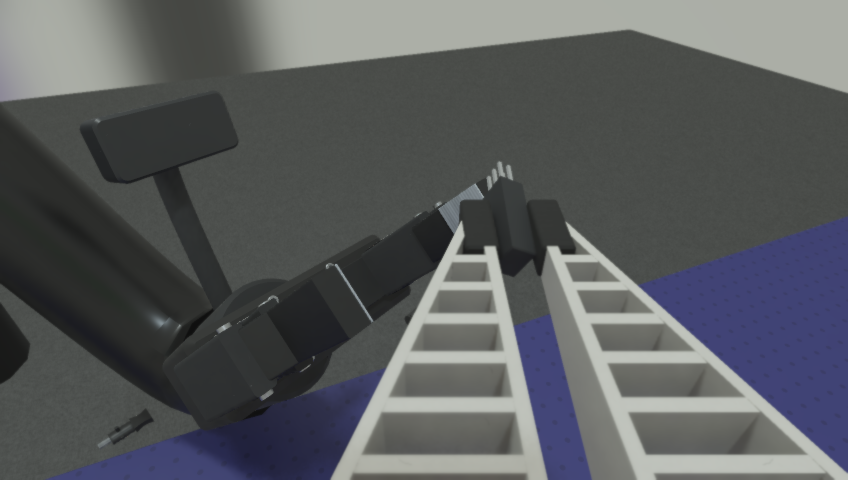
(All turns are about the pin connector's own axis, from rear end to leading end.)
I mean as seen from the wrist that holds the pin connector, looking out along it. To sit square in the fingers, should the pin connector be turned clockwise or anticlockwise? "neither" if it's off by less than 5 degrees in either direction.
anticlockwise

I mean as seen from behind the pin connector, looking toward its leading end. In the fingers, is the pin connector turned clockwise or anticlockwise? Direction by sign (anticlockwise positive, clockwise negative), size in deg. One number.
-25.2

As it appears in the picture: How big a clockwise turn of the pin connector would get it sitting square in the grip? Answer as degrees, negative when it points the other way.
-25.2

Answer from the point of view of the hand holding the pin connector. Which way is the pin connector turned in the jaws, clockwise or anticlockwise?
clockwise
